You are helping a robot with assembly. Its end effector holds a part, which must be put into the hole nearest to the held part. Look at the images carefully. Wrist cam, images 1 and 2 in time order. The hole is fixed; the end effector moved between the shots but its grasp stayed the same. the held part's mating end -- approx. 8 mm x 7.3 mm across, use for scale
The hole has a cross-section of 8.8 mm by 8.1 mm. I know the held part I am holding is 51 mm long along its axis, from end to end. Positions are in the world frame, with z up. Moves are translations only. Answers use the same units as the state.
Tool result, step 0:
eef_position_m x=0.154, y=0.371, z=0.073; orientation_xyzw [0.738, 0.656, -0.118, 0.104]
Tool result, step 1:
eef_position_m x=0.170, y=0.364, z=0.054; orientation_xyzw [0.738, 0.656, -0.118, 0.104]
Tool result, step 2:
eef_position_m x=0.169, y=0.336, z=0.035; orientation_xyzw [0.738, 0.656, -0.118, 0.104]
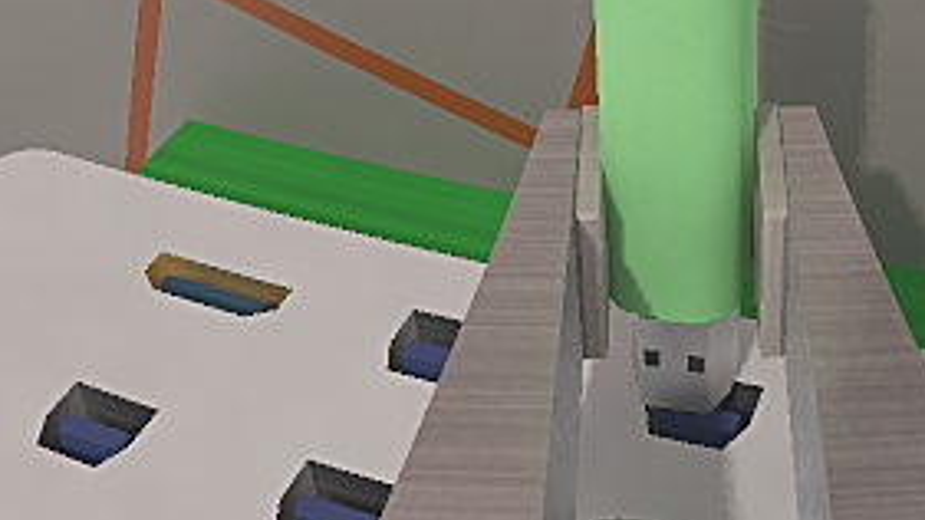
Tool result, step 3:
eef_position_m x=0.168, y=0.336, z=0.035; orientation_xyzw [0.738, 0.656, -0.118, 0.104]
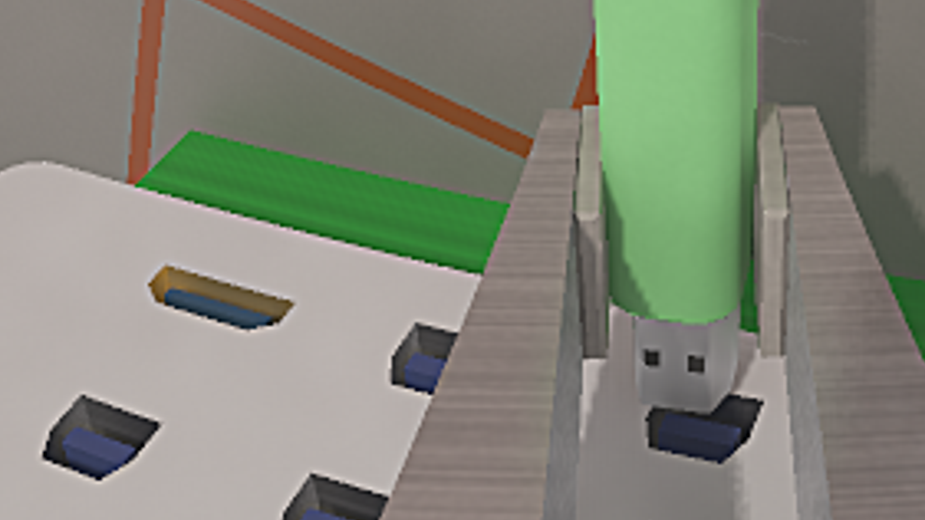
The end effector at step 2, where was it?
x=0.169, y=0.336, z=0.035
